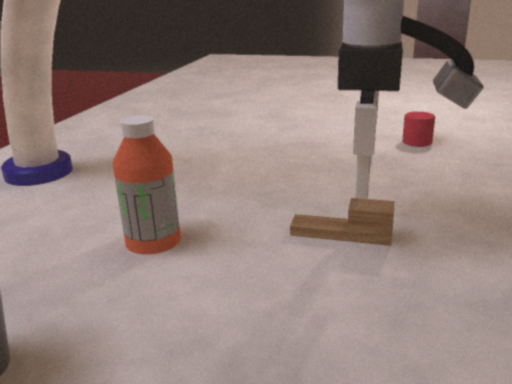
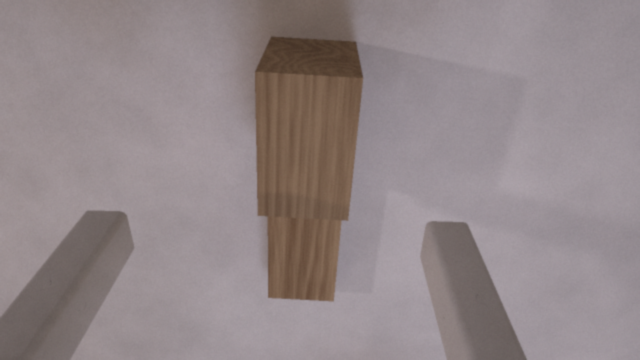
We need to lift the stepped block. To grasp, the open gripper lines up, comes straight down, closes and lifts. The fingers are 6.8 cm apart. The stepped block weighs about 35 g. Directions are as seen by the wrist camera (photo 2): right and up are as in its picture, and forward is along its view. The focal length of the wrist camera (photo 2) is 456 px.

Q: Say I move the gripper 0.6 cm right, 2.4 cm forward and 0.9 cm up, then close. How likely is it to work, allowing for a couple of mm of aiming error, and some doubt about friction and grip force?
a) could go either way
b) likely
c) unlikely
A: a

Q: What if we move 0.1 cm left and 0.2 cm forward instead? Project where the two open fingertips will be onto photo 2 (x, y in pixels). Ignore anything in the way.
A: (132, 226) and (415, 235)
